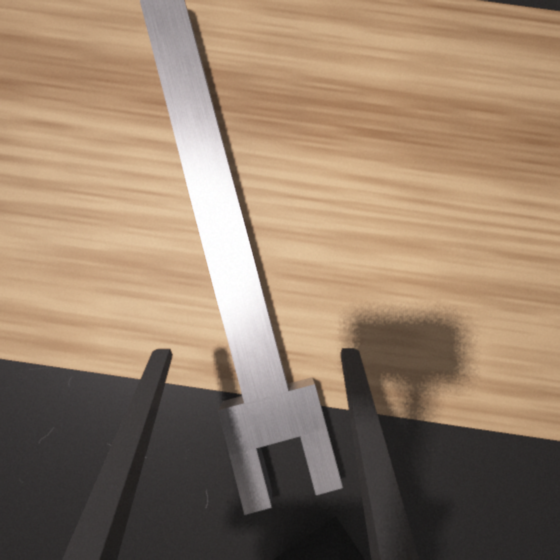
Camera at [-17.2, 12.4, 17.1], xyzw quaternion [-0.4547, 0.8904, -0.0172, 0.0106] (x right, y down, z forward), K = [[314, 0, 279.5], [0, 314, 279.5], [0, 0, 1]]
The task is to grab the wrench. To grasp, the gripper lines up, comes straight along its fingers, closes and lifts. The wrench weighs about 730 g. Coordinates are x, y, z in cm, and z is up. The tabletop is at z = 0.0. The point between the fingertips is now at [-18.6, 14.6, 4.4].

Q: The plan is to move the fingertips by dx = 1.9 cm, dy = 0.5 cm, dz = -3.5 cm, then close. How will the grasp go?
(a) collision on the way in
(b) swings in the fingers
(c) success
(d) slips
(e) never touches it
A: b

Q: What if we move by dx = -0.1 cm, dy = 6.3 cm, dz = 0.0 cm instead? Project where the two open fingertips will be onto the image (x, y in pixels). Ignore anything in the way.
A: [43, 446] and [213, 446]
